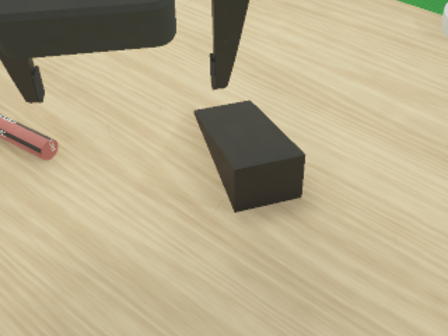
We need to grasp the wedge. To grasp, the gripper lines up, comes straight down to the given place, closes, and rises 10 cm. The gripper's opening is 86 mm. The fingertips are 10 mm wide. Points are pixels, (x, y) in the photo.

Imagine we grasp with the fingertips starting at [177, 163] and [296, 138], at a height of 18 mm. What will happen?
It's held firmly, and lifts cleanly.
